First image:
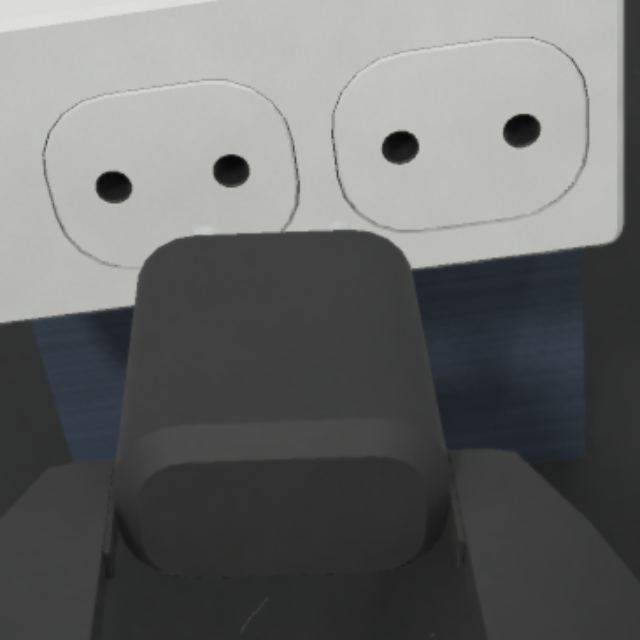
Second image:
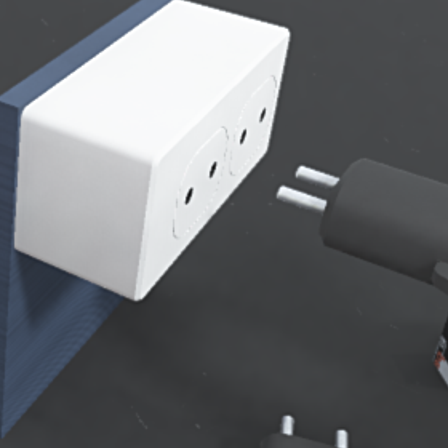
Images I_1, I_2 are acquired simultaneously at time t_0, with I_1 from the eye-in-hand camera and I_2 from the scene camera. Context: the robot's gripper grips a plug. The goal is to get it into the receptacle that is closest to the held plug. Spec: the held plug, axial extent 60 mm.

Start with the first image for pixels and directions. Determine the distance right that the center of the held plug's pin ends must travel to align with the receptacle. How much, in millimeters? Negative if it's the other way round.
-15.4

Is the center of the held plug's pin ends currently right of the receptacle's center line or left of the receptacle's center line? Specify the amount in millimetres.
15.4 mm right
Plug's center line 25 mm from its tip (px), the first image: (276, 333)

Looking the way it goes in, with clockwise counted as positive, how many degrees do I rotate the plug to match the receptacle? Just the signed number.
-6

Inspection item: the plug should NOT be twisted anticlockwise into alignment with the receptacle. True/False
False
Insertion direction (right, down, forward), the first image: [-0.01, -0.57, 0.82]
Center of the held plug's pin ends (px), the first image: (272, 234)
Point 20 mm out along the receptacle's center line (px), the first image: (166, 243)
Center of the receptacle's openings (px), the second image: (201, 182)
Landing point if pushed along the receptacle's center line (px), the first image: (270, 158)
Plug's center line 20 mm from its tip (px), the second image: (350, 203)
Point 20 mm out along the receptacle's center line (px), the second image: (260, 204)
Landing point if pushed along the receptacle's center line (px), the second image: (221, 158)
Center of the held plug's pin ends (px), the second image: (288, 181)

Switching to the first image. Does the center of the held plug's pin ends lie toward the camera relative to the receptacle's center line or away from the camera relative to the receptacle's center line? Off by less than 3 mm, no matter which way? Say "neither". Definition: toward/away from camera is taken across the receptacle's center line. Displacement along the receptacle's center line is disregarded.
Toward
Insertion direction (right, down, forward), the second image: [-0.84, -0.30, 0.46]
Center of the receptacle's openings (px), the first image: (172, 179)
